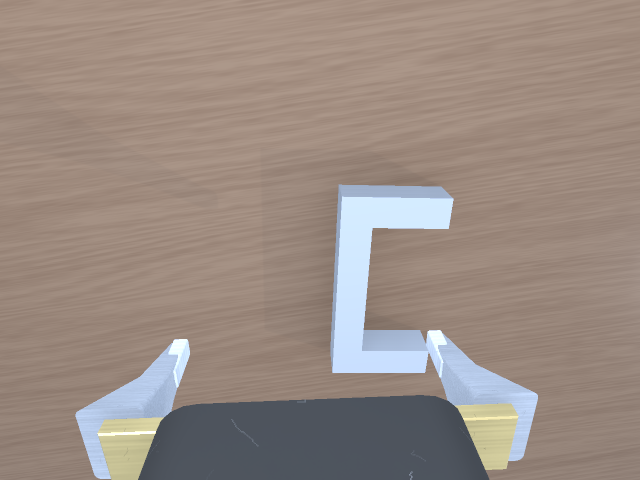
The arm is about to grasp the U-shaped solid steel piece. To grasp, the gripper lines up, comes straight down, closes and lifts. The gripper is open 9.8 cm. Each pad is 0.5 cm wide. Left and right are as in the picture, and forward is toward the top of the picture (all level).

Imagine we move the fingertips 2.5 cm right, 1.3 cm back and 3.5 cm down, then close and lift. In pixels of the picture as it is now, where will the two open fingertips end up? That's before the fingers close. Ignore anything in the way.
[260, 322] and [455, 316]

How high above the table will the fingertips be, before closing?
1.2 cm

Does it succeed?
Yes
